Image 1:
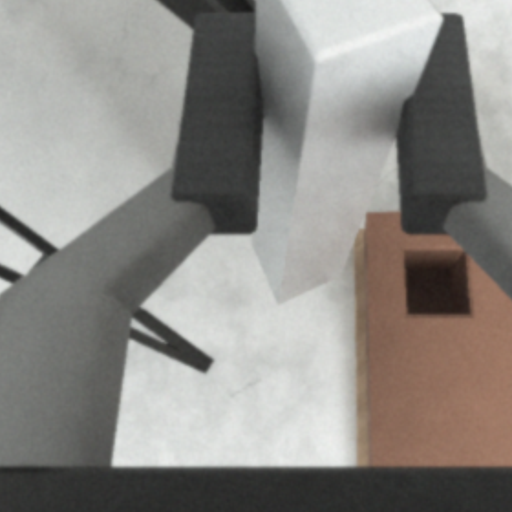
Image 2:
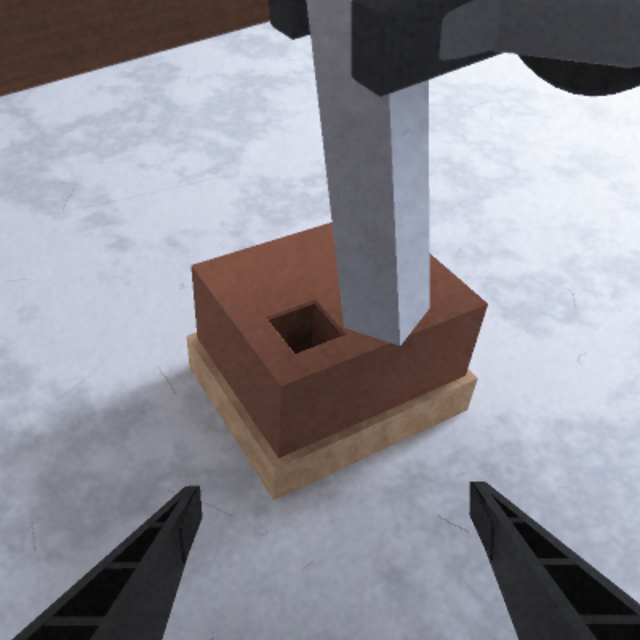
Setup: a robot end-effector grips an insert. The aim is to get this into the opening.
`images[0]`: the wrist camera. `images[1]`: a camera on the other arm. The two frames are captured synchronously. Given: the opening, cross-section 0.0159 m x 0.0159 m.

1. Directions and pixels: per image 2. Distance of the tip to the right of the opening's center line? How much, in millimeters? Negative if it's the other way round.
20.6

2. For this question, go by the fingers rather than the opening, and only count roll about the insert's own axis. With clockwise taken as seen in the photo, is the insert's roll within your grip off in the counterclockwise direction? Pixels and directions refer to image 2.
Yes

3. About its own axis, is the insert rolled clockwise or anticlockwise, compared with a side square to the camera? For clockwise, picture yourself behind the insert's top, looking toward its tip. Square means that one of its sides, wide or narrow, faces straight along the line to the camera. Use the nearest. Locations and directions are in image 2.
clockwise

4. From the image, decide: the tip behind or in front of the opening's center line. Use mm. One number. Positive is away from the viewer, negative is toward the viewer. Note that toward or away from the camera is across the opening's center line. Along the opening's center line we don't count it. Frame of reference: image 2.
-26.8

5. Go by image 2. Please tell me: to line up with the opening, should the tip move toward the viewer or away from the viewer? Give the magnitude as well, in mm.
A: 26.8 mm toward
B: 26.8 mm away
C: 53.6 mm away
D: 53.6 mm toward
B

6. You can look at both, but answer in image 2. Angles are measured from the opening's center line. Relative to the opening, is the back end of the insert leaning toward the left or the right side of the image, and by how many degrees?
Toward the left side, 10 degrees

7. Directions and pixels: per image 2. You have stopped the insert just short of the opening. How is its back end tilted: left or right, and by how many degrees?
Left, 10°

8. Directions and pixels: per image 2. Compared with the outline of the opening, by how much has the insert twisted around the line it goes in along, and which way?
Anticlockwise, 26°.

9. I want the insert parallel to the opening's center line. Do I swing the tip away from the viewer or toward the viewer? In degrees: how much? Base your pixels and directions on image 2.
away, 1 degree
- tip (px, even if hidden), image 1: (295, 260)
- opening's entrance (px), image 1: (436, 281)
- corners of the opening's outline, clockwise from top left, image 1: (403, 249), (465, 249), (471, 314), (406, 314)
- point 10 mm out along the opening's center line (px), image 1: (441, 274)
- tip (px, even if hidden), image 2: (387, 319)
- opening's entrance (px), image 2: (305, 325)
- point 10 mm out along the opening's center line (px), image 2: (307, 299)
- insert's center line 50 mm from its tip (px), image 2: (374, 109)
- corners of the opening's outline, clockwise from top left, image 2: (268, 318), (314, 301), (343, 333), (295, 351)
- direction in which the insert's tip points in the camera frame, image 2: [0.14, 0.73, 0.66]
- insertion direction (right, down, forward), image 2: [-0.03, 0.71, 0.71]
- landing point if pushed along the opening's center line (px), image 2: (372, 403)
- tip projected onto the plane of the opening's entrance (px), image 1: (303, 282)

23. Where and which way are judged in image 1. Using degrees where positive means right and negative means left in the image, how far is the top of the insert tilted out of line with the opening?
7°
